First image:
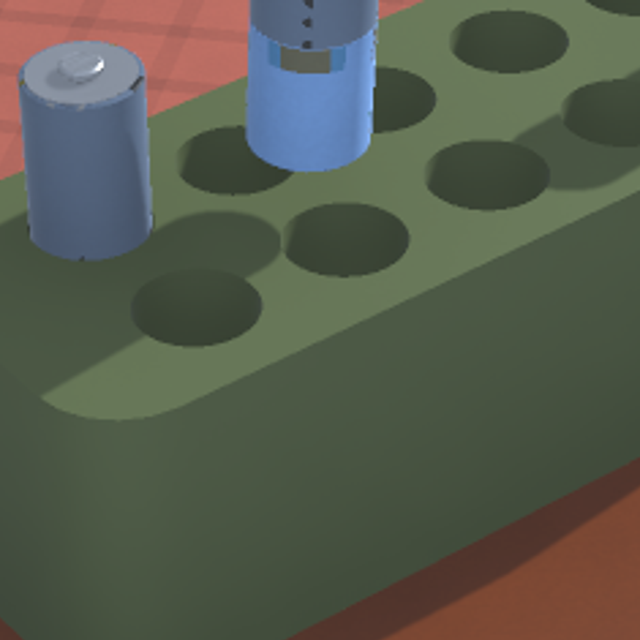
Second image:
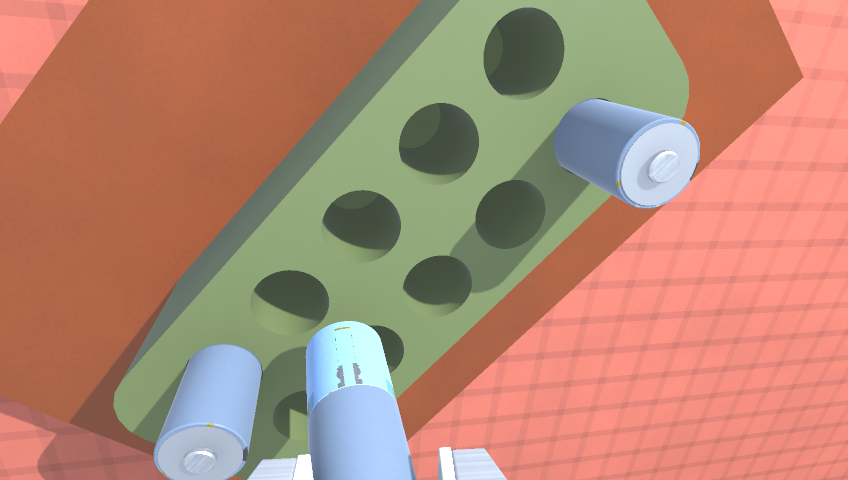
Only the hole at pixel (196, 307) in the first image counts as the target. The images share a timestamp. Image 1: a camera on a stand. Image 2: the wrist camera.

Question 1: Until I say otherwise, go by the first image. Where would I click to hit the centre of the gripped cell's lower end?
(308, 137)
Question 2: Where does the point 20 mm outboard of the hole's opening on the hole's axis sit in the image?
(190, 154)
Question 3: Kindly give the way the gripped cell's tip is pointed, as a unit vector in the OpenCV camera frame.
[0.02, 0.69, 0.73]
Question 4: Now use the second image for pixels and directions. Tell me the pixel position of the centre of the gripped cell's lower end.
(344, 350)
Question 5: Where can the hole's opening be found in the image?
(307, 415)
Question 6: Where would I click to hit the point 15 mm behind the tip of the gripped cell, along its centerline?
(353, 411)
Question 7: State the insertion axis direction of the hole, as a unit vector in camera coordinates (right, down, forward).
[-0.20, -0.41, 0.89]
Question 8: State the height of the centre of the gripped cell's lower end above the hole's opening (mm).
8
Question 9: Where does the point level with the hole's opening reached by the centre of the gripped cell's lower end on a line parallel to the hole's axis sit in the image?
(342, 326)
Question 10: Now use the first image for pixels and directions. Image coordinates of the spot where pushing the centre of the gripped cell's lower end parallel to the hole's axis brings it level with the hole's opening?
(308, 196)
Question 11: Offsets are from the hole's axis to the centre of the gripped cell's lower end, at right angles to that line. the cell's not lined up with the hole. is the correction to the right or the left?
to the left
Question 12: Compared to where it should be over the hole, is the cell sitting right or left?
right
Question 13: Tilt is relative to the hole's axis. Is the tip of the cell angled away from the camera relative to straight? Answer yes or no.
yes
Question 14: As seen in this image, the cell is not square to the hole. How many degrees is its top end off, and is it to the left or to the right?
2 degrees, to the right
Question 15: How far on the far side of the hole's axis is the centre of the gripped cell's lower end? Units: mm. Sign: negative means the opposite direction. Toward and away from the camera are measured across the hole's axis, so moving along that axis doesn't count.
21
